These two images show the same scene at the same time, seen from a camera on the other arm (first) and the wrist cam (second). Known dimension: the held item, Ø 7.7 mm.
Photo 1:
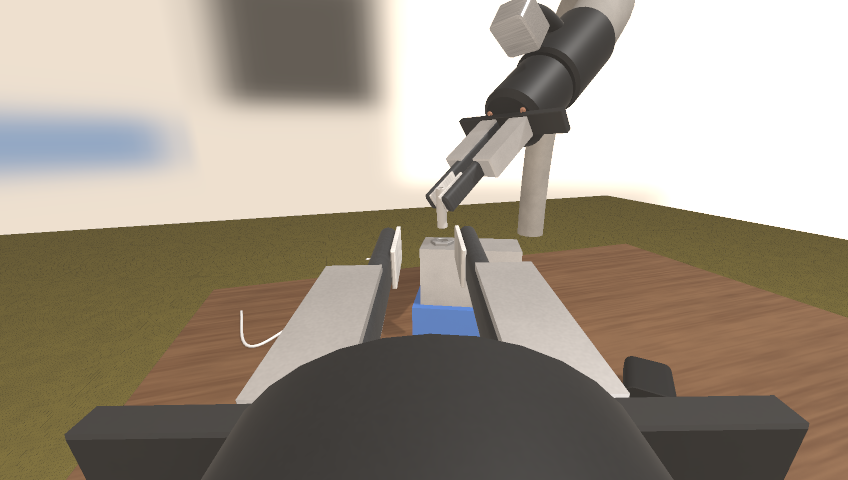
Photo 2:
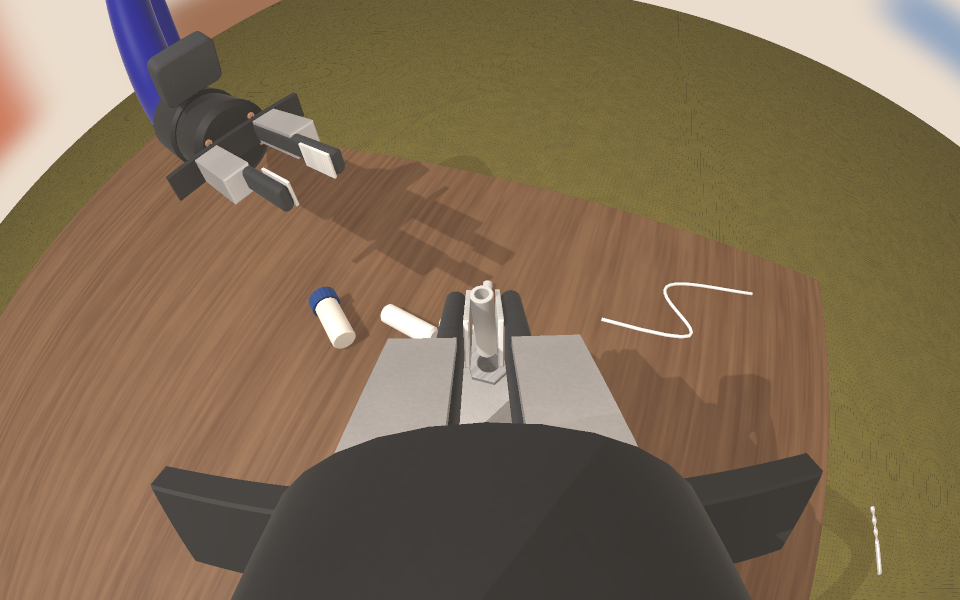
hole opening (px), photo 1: [442, 240]
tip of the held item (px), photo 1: [442, 226]
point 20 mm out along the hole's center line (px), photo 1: [442, 215]
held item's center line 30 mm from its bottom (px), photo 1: [440, 189]
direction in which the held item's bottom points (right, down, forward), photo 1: [0.07, 0.93, 0.36]
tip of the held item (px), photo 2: [487, 348]
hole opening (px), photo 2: [488, 361]
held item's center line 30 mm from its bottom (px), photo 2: [481, 296]
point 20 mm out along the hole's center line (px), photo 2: [487, 336]
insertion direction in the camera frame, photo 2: [0.04, 0.56, 0.83]
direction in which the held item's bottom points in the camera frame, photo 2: [0.07, 0.64, 0.76]
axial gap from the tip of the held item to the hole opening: 10.8 mm
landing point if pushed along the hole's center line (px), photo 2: [487, 361]
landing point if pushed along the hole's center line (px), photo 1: [442, 240]
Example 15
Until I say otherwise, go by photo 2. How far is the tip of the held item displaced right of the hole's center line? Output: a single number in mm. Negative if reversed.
-0.4
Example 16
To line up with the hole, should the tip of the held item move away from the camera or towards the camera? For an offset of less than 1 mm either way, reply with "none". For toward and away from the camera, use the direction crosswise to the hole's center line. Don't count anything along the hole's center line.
none
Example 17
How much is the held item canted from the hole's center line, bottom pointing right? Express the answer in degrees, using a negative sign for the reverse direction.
2
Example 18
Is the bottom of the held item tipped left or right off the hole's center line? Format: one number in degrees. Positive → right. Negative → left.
2
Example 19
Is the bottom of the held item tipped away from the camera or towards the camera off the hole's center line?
towards
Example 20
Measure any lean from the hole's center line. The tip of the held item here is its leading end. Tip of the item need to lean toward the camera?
No
